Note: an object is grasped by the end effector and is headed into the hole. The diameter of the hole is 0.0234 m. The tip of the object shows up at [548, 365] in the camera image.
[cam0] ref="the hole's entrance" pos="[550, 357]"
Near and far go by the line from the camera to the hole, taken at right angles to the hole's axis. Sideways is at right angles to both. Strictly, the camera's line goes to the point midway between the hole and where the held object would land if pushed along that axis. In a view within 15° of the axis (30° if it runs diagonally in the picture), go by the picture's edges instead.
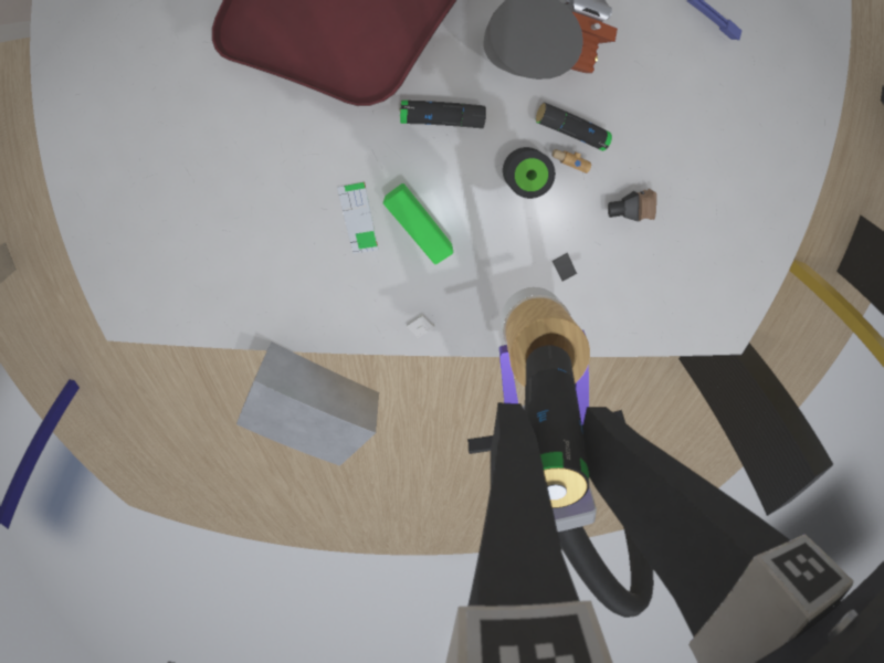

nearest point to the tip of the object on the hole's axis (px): [552, 361]
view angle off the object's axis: 32°
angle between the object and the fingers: 19°
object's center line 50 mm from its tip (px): [553, 443]
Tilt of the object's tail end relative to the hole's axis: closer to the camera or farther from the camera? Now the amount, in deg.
farther, 5°
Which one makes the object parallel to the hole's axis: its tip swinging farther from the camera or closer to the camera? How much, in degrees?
farther, 5°
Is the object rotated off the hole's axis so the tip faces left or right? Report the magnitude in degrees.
right, 9°
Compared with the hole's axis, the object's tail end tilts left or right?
left
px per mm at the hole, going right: 2.1
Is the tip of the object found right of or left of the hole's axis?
left
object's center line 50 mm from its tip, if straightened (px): [572, 425]
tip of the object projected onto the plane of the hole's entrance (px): [546, 361]
